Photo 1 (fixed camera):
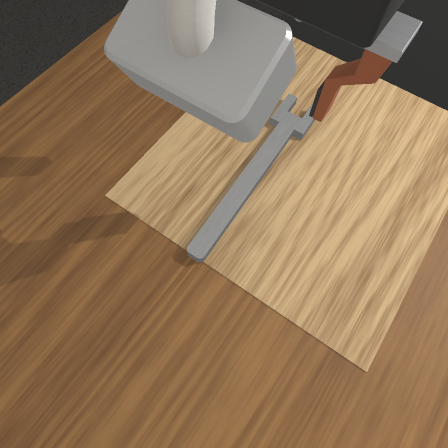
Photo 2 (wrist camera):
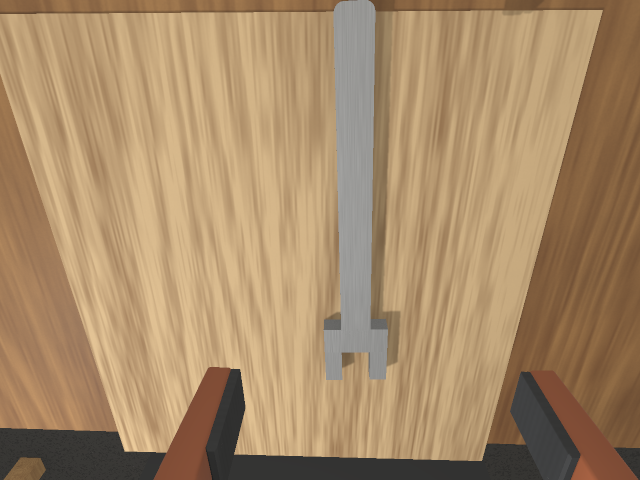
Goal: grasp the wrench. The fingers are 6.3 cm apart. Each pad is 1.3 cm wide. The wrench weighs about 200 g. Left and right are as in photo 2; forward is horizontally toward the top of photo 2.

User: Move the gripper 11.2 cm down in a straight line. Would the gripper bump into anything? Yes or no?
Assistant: Yes
